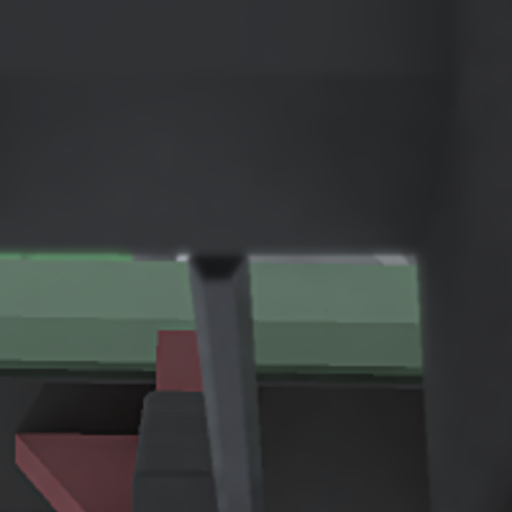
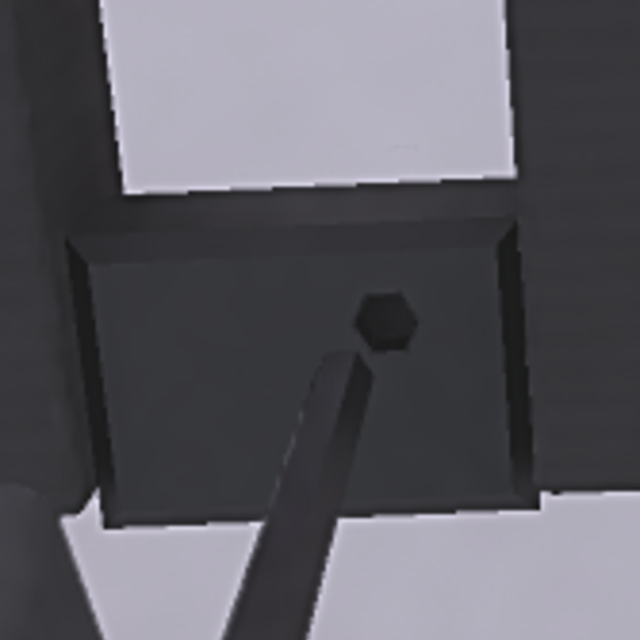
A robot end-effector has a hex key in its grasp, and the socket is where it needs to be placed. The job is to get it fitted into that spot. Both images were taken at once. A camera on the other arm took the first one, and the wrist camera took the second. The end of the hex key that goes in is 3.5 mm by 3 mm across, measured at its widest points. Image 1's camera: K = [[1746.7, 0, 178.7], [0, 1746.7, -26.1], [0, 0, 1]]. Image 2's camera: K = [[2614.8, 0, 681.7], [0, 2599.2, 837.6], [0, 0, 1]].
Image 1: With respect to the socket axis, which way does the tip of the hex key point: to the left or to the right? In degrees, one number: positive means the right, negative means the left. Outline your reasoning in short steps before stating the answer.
Tip at (218, 257)
30 mm back along its center line: (235, 448)
If it were straight, that would be at (222, 448)
The difference has a component of 12.7 px to the right
At about 14.37 px/mm, that's 12.7 / 14.37 = 0.9 mm
Its back end leans asin(0.9 / 30) = 2° that way, so its tip points to the left
Answer: -2
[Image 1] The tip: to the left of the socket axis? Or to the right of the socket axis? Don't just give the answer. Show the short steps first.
Tip at (218, 257), socket at (244, 159)
Gap along the axis ≈ 12.0 mm
Pushed straight in, it lands at (215, 151)
Its miss has a component of 28.7 px to the left
Scale that way ≈ 20.05 px/mm
Offset = 28.7 / 20.05 = 1.4 mm
Answer: Left
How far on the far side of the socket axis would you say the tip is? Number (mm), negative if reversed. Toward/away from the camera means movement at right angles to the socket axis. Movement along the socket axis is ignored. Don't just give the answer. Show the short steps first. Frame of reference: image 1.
Image 1: tip at (218, 257), socket at (244, 159)
Image 2: tip at (344, 376), socket at (386, 324)
Let g be the gap along the axis, d the offset away from image 1's camera, and s the offset to the right in image 1
s ≈ -1.4 mm
In image 1 it looks 5.4 mm out along the axis: 0.49 g - 0.87 d - 0.01 s = 5.4
In image 2 it looks 3.6 mm out along the axis: 0.22 g + 0.88 d - 0.42 s = 3.6
Solving: g = 11.8 mm, d = 0.5 mm
Answer: 0.5
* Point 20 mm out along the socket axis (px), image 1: (243, 325)
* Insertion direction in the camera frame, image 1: [-0.03, -0.58, -0.82]
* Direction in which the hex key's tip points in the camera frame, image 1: [-0.06, -0.57, -0.82]
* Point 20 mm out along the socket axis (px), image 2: (355, 399)
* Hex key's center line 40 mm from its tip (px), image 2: (281, 583)
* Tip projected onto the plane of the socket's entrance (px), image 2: (362, 333)
